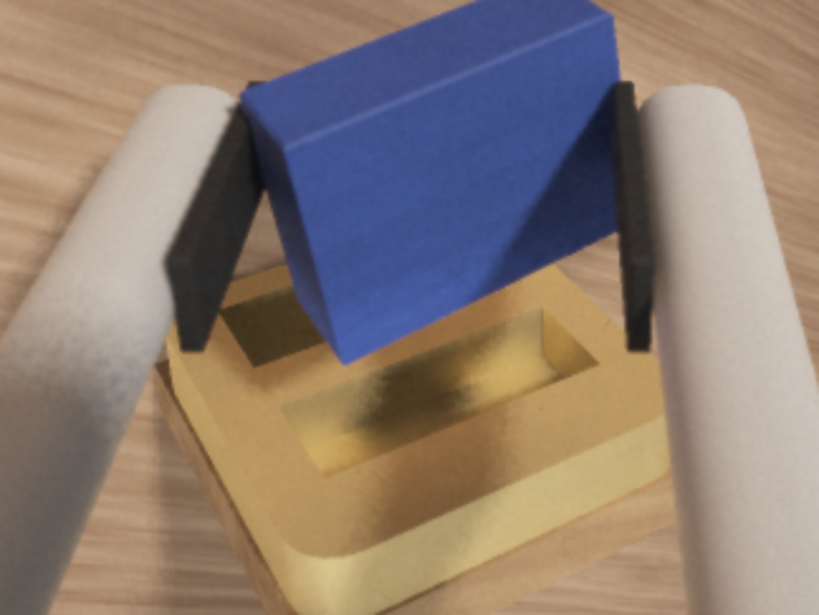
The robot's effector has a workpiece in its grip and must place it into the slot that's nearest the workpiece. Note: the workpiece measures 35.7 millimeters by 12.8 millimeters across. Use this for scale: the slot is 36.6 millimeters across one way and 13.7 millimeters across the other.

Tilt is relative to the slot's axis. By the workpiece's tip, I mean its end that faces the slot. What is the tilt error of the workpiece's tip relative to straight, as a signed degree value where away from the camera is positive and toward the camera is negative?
+4°
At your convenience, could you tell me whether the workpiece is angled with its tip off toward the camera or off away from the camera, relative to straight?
Away
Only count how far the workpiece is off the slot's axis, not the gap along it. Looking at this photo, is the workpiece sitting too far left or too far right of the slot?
It's sitting too far right.
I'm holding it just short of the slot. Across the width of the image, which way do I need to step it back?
To the left.
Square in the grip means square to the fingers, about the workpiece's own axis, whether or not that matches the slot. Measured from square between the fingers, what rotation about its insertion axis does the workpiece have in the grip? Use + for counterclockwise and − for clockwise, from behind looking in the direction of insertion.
31°
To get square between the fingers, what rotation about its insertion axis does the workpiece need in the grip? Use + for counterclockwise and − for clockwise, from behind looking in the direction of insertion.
-31°
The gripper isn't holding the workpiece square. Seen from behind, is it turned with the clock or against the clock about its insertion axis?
It's turned against the clock.
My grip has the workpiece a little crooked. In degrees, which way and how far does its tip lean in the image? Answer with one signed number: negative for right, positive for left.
-8°
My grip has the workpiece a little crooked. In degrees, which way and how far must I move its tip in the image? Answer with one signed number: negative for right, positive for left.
8°
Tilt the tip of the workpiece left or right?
Left
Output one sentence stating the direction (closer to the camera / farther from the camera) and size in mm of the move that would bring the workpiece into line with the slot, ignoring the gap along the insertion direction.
Move it 7 mm farther from the camera.
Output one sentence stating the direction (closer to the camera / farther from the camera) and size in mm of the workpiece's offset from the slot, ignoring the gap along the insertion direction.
The workpiece is 7 mm closer to the camera.
